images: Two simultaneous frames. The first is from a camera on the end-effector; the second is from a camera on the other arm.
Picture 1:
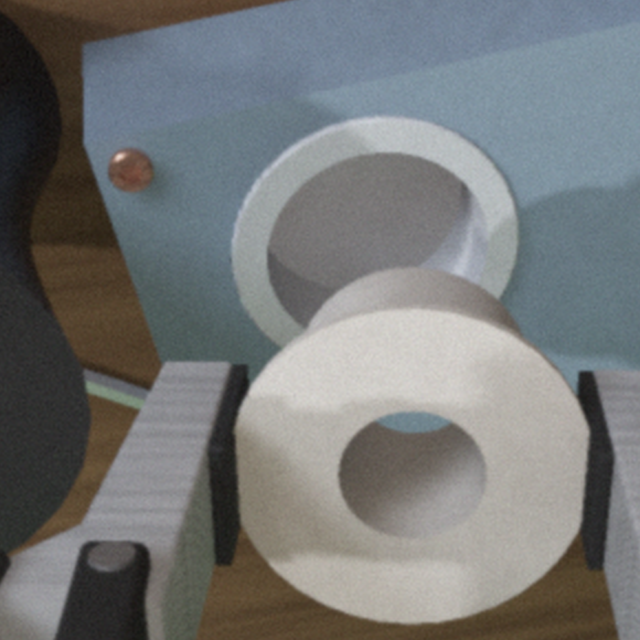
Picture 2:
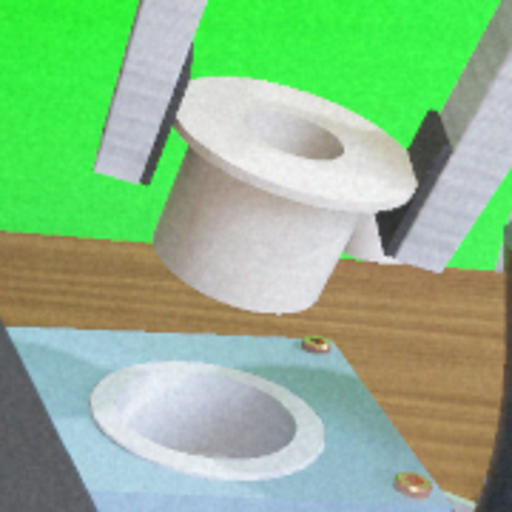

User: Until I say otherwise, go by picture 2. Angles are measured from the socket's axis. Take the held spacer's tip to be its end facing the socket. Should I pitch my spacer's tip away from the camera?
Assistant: No.
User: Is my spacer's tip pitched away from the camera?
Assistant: Yes.
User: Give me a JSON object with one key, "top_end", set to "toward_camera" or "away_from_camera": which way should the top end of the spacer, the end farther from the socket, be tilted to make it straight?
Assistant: {"top_end": "away_from_camera"}
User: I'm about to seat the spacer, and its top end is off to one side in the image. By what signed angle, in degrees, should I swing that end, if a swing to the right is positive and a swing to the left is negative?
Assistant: -13°
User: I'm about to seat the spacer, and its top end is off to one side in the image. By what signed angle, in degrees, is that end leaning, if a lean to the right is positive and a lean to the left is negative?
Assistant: 13°
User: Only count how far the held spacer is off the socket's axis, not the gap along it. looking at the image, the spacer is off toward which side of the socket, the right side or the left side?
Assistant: the right side
